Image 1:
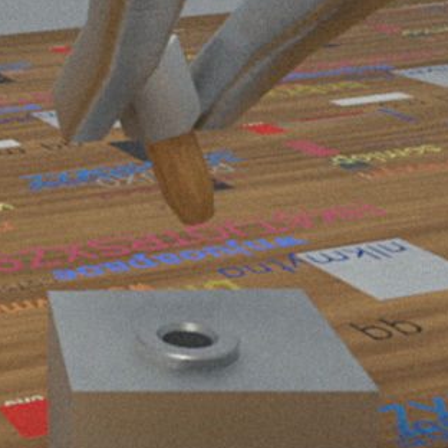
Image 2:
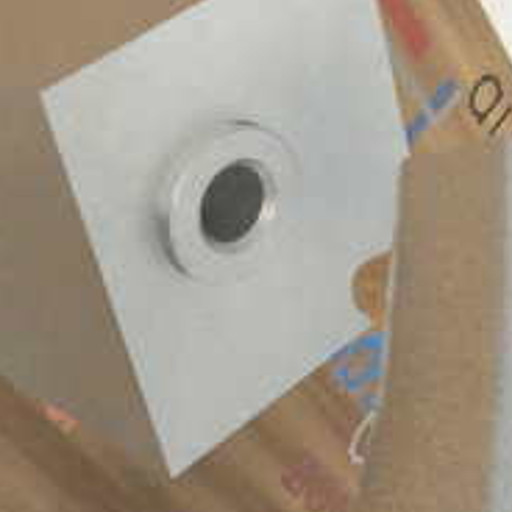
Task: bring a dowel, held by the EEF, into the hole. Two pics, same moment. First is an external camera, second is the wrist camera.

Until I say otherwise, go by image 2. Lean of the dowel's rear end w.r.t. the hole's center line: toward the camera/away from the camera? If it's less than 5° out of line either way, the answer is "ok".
Toward
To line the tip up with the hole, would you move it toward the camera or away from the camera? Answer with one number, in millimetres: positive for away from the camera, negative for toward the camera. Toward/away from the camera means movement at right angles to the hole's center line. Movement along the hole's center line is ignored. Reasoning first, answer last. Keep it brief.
Image 2: tip at [377, 287], hole at [238, 206]
Image 1: tip at [197, 216], hole at [187, 335]
Let g be the gap along the axis, d the offset away from image 2's camera, and s the offset downward in image 2
s ≈ 2.1 mm
In image 2 it looks 17.0 mm out along the axis: 0.69 g + 0.72 d - 0.01 s = 17.0
In image 1 it looks 22.4 mm out along the axis: 0.91 g + 0.33 d - 0.25 s = 22.4
Solving: g = 25.5 mm, d = -0.8 mm
Answer: 0.8
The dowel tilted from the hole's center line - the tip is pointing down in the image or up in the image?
Down
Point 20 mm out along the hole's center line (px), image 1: [190, 239]
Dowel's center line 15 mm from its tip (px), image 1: [172, 148]
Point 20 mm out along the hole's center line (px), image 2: [355, 256]
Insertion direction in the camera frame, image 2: [-0.73, -0.26, 0.63]
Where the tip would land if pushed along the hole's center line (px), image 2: [225, 220]
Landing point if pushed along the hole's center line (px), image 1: [193, 340]
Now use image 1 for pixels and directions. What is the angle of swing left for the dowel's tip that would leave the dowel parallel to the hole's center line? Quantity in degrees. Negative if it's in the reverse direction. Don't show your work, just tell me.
18
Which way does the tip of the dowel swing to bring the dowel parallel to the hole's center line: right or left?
Left
